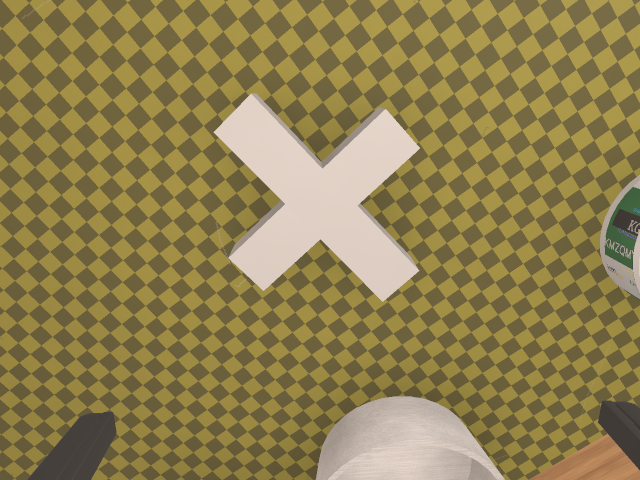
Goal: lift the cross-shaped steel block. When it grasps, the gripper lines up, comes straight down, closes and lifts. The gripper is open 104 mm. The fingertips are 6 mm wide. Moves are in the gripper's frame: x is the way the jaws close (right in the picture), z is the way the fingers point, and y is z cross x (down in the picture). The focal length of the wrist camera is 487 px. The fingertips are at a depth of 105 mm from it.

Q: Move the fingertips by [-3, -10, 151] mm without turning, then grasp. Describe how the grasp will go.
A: The fingers miss it, and close on air.
